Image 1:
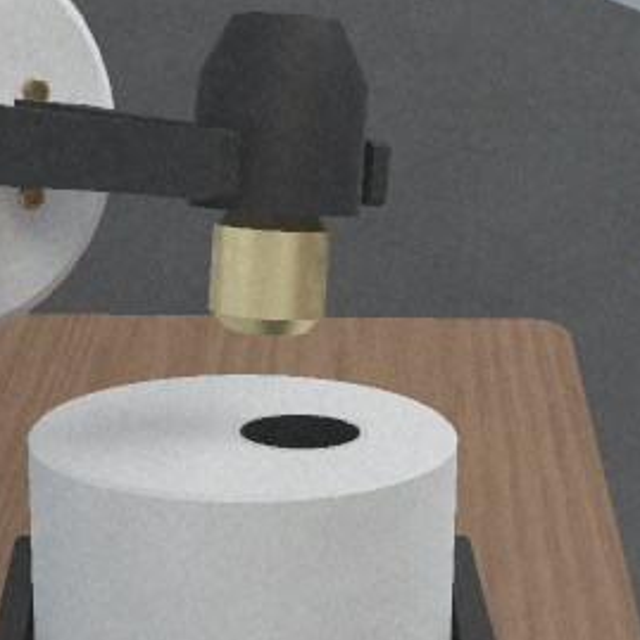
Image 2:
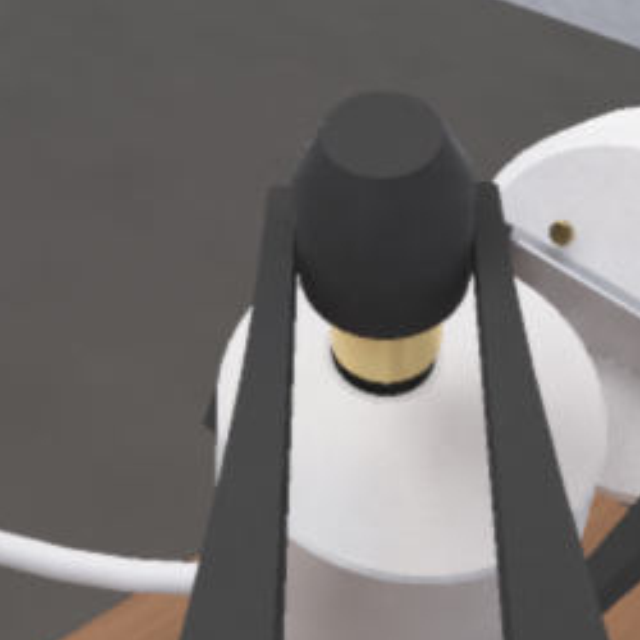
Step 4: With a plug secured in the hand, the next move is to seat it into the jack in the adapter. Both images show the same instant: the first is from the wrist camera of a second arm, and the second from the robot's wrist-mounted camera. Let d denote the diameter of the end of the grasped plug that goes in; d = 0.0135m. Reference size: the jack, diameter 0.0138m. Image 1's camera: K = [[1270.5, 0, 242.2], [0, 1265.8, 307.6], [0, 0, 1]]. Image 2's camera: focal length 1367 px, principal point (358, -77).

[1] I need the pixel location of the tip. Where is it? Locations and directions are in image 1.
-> (265, 328)
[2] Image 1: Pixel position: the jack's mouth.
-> (300, 431)
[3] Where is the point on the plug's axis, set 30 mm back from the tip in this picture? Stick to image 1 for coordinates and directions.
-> (283, 70)
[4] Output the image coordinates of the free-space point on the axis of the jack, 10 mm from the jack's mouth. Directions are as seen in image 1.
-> (300, 346)
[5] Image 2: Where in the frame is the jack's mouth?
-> (383, 351)
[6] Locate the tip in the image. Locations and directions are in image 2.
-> (386, 344)
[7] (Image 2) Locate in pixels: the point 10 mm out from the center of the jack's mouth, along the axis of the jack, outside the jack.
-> (389, 301)
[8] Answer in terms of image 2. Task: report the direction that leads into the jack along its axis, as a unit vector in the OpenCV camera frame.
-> [-0.07, 0.81, 0.58]
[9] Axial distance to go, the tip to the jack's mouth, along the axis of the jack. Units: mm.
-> 11 mm
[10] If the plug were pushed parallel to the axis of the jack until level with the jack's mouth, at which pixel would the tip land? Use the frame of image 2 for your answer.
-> (379, 398)
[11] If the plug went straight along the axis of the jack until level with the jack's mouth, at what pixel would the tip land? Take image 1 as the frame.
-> (264, 416)
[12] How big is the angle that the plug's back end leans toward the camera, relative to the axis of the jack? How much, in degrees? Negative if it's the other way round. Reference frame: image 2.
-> 1
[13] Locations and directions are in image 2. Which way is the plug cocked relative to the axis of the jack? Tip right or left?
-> right
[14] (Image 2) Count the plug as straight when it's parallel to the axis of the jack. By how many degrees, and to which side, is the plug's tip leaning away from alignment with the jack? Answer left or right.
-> 5 degrees, right
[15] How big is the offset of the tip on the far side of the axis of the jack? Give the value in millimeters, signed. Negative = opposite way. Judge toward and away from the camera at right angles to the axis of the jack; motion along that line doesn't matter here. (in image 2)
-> -7
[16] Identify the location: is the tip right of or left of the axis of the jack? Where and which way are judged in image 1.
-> left
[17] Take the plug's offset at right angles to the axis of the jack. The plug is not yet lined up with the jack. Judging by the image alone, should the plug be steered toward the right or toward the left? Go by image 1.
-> Toward the right
